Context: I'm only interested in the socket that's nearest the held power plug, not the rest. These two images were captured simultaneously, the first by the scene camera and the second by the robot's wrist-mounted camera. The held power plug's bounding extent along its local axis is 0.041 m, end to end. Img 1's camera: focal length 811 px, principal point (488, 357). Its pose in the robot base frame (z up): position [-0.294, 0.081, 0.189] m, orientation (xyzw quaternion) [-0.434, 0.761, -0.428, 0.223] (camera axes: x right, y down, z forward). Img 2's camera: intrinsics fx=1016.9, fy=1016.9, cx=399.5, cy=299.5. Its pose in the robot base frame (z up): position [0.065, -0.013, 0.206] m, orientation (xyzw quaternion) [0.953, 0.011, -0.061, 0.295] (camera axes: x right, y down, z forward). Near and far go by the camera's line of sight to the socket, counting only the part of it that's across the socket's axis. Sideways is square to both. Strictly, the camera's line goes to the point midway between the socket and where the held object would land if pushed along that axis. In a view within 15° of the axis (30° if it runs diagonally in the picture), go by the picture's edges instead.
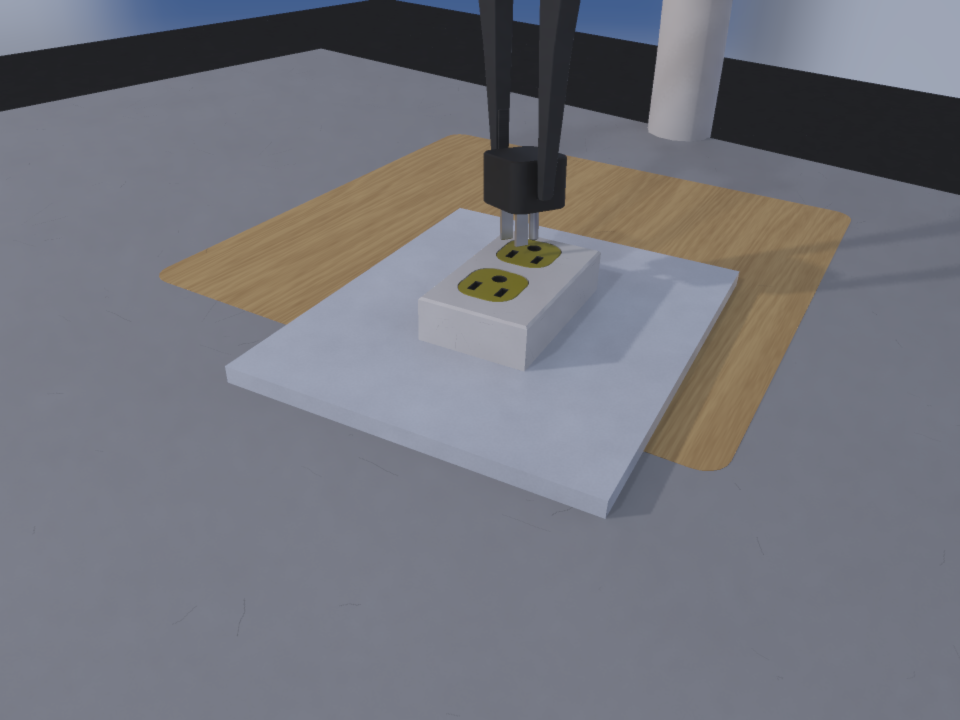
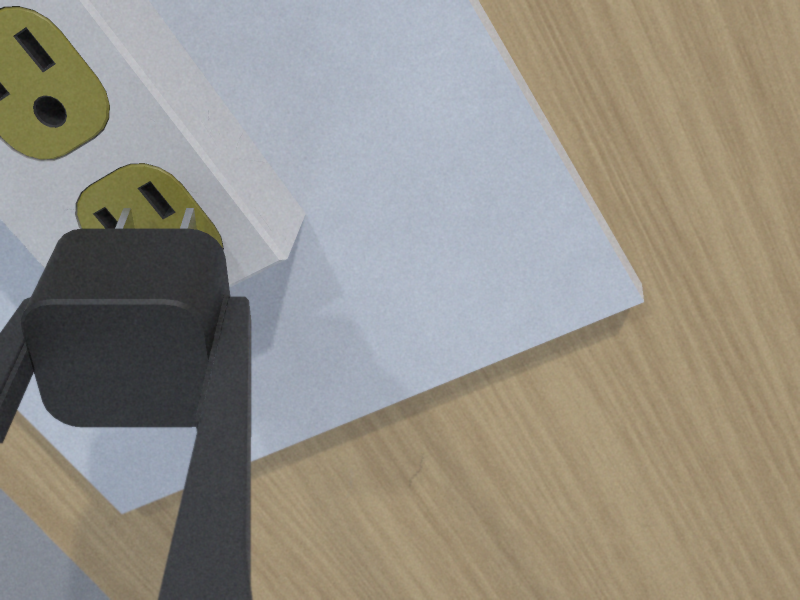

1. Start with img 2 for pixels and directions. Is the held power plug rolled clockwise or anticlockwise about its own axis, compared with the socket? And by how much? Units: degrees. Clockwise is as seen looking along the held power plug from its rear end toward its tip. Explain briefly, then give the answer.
Across its tip, its midline runs from (130, 241) to (199, 241)
Matched to the socket, that would run from (138, 256) to (191, 225)
So it's rolled about 32° clockwise
So: Clockwise, 32°
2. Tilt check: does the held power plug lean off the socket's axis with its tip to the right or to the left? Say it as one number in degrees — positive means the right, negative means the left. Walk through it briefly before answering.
Tip at (164, 241)
30 mm back along its center line: (134, 331)
If it were straight, that would be at (113, 325)
The difference has a component of 21.1 px to the right
At about 5.58 px/mm, that's 21.1 / 5.58 = 3.8 mm
Its rear end leans asin(3.8 / 30) = 7° that way, so its tip points to the left
So: -7
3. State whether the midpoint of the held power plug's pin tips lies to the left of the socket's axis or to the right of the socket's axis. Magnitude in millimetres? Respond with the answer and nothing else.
Right, 3.6 mm
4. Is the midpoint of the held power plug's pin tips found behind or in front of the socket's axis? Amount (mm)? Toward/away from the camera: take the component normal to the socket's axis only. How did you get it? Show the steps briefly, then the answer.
Img 2: tip at (164, 241), socket at (149, 231)
Img 1: tip at (522, 241), socket at (529, 252)
Let g be the gap along the axis, d the offset away from img 2's camera, and s the offset to the right in img 2
s ≈ 3.6 mm
In img 2 it looks 0.0 mm out along the axis: 0.6 g + 0.8 d - 0.01 s = 0.0
In img 1 it looks 5.3 mm out along the axis: 0.91 g + 0.01 d + 0.42 s = 5.3
Solving: g = 4.2 mm, d = -3.1 mm
So: In front, 3.1 mm
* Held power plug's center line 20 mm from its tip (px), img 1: (523, 198)
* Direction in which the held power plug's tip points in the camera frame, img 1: [0.00, 0.91, 0.42]
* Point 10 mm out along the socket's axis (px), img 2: (133, 256)
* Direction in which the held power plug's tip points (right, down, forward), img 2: [0.00, -0.60, 0.80]
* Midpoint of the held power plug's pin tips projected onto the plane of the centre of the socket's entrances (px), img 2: (171, 230)
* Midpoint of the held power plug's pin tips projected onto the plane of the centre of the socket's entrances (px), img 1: (522, 249)
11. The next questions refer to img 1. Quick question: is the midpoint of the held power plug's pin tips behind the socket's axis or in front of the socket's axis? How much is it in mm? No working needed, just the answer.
Behind, 3.6 mm
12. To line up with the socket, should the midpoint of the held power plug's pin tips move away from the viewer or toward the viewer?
Toward
